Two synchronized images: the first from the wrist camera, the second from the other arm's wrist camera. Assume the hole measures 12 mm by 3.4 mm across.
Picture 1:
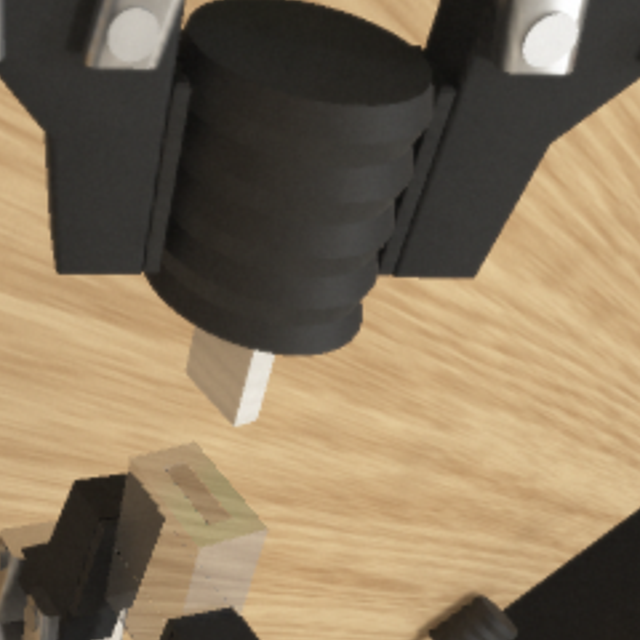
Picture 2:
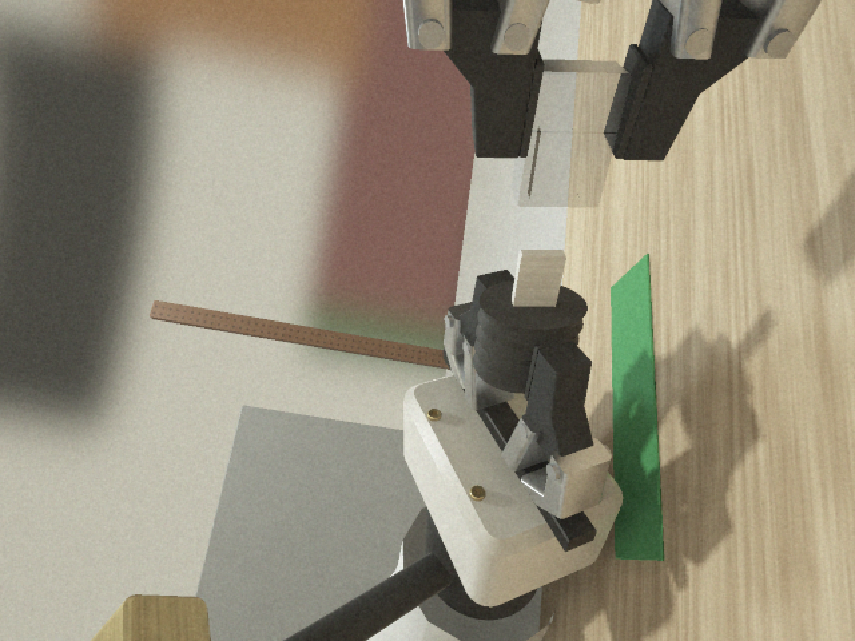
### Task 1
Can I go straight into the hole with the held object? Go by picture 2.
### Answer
Yes. It's lined up and straight, so slide it straight in.
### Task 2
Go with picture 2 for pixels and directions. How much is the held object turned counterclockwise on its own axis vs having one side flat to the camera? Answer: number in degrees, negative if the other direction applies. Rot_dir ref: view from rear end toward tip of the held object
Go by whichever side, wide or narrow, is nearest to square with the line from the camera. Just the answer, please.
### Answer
-16
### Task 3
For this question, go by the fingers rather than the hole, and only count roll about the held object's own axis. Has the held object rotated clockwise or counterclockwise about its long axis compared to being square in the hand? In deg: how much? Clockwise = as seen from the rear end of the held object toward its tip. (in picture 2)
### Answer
counterclockwise, 21°
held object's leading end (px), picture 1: (219, 397)
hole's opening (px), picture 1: (196, 492)
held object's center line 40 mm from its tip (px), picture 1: (299, 67)
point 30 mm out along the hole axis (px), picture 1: (244, 298)
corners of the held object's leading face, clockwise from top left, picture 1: (186, 374), (206, 369), (254, 421), (233, 426)
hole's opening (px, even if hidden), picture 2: (553, 196)
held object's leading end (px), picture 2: (543, 252)
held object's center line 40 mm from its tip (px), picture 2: (521, 364)
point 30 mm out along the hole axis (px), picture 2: (534, 296)
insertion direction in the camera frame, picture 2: [0.03, -0.77, -0.63]
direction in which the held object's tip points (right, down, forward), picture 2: [0.03, -0.77, -0.63]
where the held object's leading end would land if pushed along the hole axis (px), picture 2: (553, 196)
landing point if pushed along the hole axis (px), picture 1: (196, 491)
